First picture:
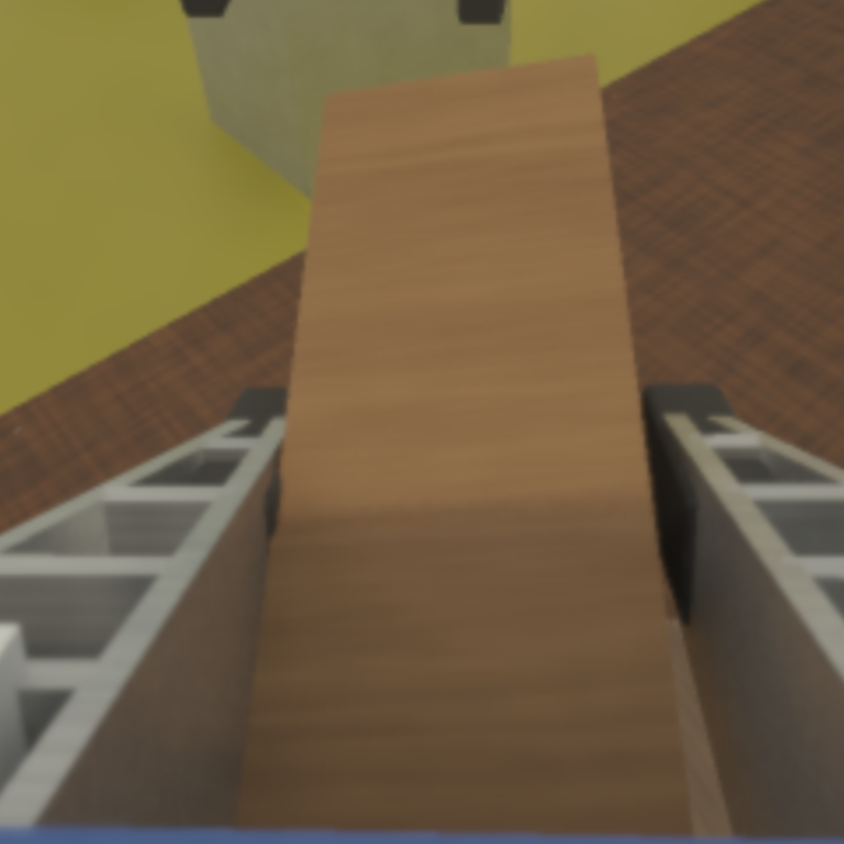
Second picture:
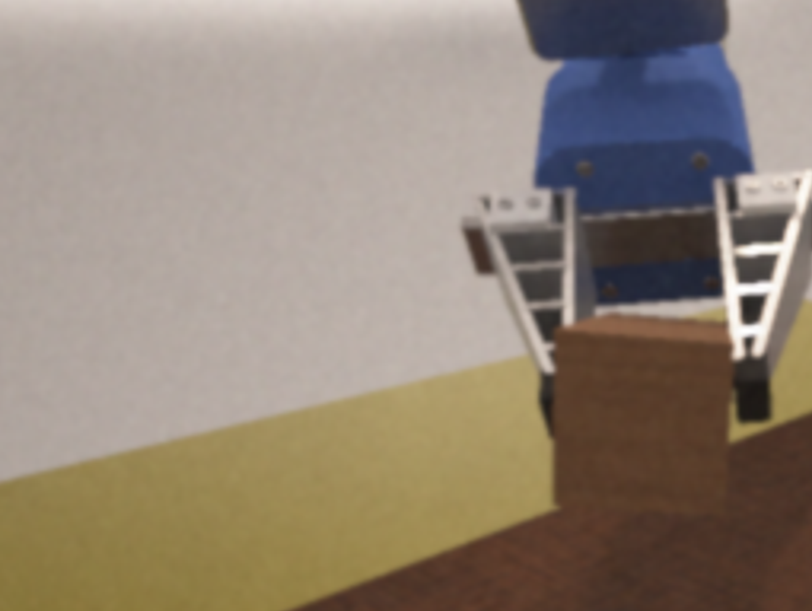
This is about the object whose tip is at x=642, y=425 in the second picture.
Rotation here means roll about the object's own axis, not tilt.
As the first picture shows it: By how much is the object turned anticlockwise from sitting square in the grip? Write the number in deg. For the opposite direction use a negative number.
9

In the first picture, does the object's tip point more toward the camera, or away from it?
away

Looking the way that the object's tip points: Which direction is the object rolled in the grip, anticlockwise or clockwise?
anticlockwise

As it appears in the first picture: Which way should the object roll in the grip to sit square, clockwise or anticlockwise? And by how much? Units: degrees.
9 degrees clockwise
